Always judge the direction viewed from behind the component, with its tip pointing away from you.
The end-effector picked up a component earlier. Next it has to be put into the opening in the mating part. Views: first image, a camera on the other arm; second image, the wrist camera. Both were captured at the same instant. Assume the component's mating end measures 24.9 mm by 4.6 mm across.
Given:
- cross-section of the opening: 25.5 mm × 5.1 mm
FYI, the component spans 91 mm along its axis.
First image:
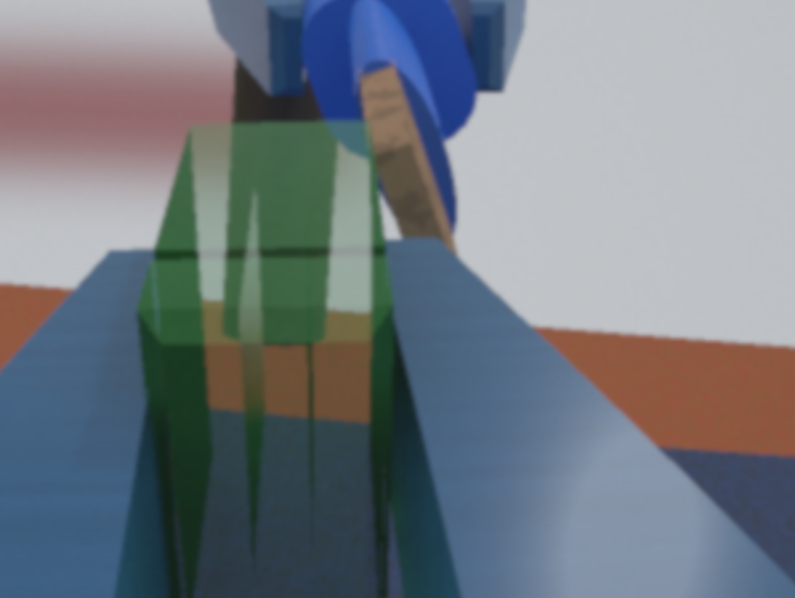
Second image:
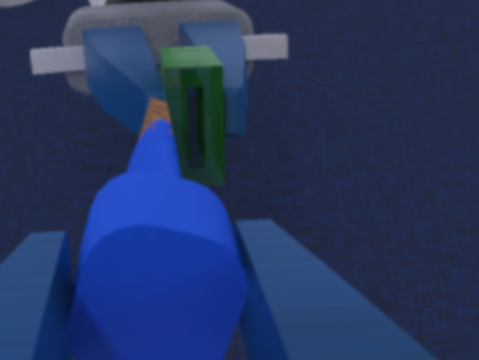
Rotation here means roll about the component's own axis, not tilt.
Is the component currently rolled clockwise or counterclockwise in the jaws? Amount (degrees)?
clockwise, 19°
